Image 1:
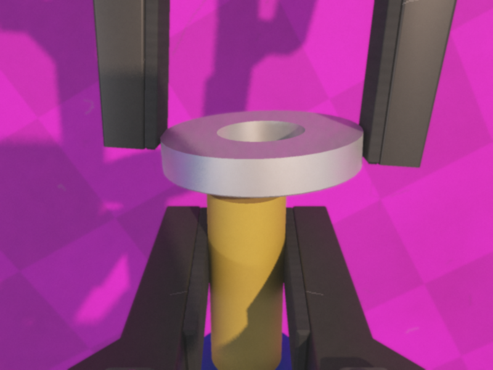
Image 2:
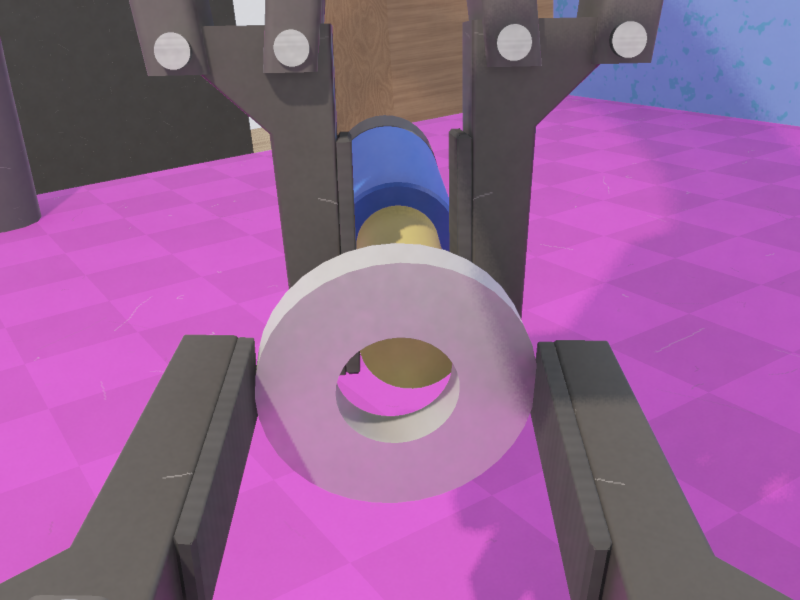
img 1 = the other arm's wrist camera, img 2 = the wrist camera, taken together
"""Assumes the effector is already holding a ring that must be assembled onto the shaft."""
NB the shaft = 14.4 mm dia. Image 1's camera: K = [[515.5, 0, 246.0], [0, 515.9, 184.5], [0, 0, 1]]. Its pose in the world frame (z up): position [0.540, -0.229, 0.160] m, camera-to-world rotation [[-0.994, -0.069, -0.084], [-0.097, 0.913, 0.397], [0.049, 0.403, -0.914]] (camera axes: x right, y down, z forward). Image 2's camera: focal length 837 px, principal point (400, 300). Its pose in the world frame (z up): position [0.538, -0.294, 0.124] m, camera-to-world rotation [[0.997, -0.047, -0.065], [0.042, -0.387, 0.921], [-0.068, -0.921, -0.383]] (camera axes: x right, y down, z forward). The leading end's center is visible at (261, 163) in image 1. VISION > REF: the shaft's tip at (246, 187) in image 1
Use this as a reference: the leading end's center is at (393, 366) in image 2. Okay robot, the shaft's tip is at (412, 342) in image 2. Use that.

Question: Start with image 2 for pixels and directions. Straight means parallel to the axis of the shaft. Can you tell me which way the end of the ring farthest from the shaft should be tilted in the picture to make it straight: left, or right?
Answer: Left
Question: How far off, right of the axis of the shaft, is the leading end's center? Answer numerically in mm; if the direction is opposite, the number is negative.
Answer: -3
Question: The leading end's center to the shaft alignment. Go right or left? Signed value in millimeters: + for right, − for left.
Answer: 3
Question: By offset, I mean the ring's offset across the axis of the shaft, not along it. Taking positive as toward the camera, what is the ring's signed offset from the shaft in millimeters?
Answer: -1 mm
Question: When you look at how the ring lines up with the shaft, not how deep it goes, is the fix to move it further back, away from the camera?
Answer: No
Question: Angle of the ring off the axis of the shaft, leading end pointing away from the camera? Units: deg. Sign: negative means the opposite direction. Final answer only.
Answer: -3
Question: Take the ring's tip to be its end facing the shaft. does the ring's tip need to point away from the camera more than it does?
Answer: yes
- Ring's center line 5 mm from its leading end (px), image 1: (261, 136)
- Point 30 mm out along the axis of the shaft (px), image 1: (246, 11)
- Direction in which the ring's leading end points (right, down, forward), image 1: [0.04, 0.94, 0.33]
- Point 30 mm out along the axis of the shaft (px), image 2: (433, 476)
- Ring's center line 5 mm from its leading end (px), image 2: (397, 387)
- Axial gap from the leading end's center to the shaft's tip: 4 mm
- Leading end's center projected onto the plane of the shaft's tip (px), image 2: (392, 352)
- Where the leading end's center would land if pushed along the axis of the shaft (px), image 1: (261, 184)
